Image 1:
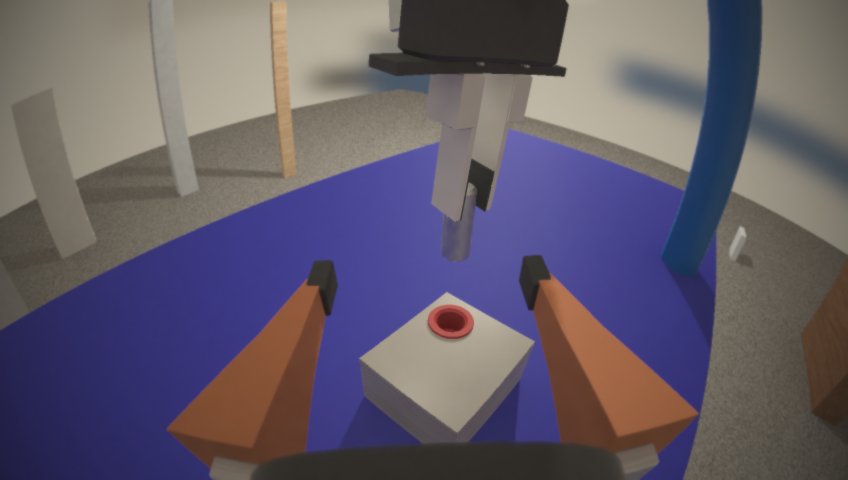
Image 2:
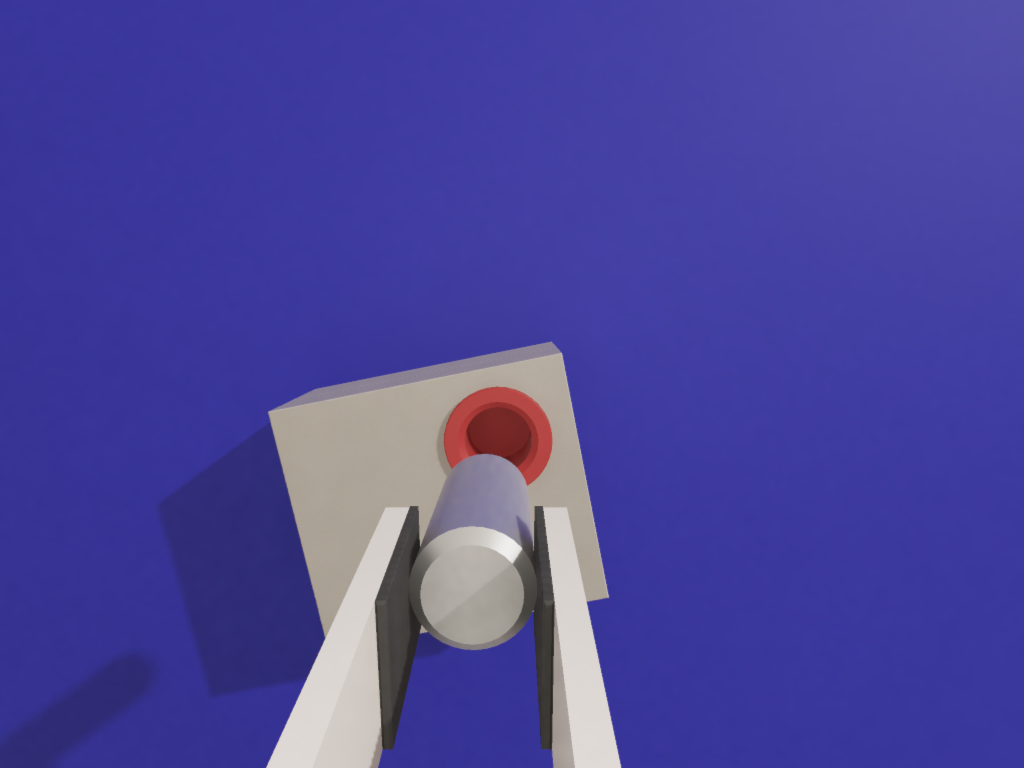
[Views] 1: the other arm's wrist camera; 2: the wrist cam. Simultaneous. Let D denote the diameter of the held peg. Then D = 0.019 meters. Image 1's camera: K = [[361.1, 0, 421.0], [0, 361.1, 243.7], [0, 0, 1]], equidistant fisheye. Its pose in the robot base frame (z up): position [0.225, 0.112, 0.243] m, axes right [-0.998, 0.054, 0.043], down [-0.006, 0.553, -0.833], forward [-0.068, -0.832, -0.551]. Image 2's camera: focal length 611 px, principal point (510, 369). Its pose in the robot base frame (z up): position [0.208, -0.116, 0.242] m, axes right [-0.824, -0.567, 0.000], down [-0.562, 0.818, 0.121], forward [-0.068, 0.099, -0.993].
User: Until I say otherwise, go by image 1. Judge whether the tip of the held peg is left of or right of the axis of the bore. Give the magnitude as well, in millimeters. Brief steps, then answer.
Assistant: Tip at (455, 255), bore at (451, 319)
Gap along the axis ≈ 58.5 mm
Pushed straight in, it lands at (447, 318)
Its miss has a component of 3.9 px left
Scale that way ≈ 1.33 px/mm
Offset = 3.9 / 1.33 = 2.9 mm
Final answer: 2.9 mm left
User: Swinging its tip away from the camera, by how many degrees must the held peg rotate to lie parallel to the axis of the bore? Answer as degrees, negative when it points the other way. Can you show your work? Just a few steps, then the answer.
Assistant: If it were straight, the held peg would be seen about 55° from end-on
It's seen about 56° from end-on
Its back end leans 56 - 55 = 1° away from the camera, so its tip points towards the camera
Final answer: +1
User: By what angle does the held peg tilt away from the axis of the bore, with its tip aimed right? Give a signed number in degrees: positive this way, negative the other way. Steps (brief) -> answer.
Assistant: Tip at (455, 255)
20 mm back along its center line: (457, 228)
If it were straight, that would be at (458, 229)
The difference has a component of 0.5 px left
At about 1.61 px/mm, that's 0.5 / 1.61 = 0.3 mm
Its back end leans asin(0.3 / 20) = 1° that way, so its tip points right
Final answer: +1
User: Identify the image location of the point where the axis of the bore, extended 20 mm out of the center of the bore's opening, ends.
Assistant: (453, 300)
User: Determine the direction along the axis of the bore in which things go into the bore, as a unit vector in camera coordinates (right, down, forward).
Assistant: [-0.04, 0.83, 0.55]
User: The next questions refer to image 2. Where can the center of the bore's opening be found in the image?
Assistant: (498, 441)
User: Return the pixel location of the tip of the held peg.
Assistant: (485, 493)
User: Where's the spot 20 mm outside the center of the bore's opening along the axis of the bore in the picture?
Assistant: (496, 458)
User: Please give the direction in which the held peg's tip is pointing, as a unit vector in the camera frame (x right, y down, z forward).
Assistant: [0.00, -0.10, 1.00]
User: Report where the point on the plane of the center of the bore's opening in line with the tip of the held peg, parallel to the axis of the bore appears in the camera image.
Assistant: (492, 434)
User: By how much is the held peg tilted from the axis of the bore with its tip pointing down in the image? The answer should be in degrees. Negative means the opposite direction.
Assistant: +1
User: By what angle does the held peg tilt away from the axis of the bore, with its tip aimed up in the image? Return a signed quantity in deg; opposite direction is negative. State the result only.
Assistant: -1
